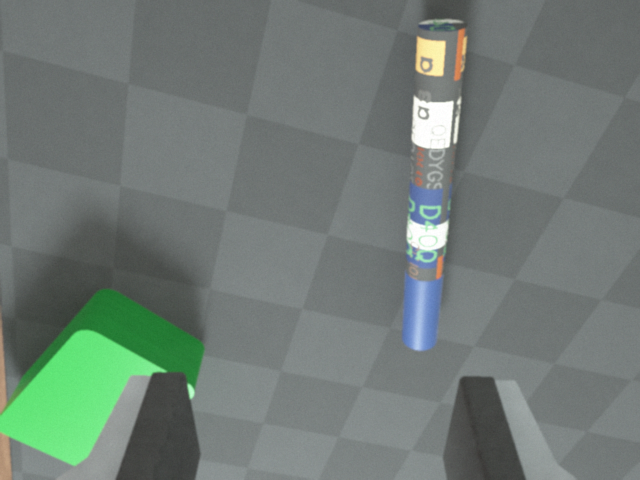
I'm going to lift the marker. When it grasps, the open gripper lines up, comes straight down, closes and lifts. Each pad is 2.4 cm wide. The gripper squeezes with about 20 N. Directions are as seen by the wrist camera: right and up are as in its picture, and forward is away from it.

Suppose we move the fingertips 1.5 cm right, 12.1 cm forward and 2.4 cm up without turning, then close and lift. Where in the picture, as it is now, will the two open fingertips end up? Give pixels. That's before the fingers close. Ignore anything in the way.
[295, 268] and [419, 270]

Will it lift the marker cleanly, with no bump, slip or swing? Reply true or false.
false

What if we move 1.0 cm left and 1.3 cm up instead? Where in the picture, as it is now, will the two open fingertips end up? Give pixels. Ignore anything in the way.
[145, 354] and [401, 358]
